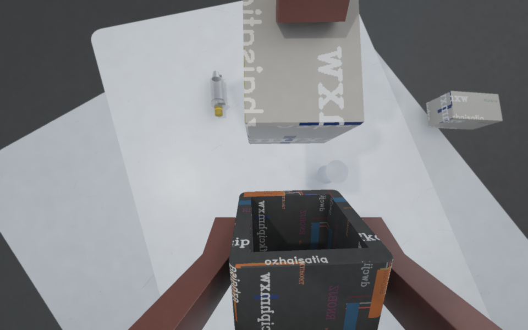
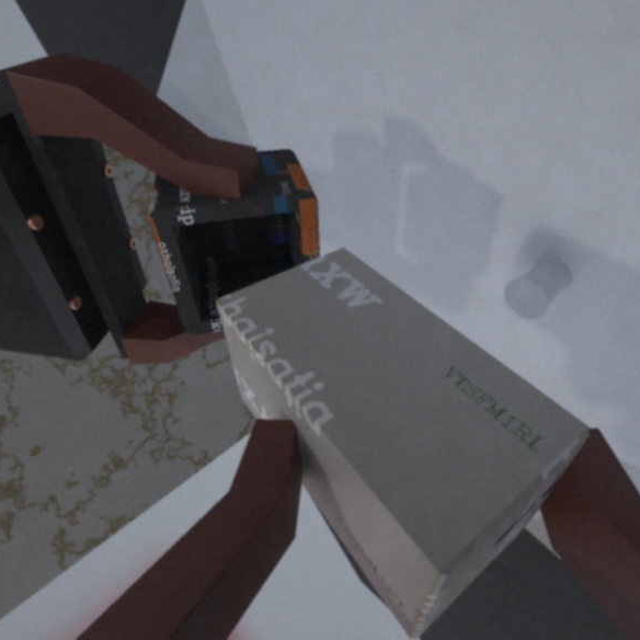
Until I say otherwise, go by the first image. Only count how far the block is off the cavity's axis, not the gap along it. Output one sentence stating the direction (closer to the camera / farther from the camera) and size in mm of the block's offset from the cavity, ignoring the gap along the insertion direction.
The block is 9 mm farther from the camera.
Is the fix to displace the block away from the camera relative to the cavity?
No
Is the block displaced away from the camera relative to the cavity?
Yes
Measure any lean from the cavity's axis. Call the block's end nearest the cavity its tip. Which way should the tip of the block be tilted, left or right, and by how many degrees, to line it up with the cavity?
Left, 4 degrees
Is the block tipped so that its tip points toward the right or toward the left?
Its tip points toward the right.
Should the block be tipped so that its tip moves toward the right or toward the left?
Its tip should move toward the left.
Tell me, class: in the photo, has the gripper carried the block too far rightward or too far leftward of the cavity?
It has carried it too far leftward.
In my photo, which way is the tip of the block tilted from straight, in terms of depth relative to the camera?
Toward the camera
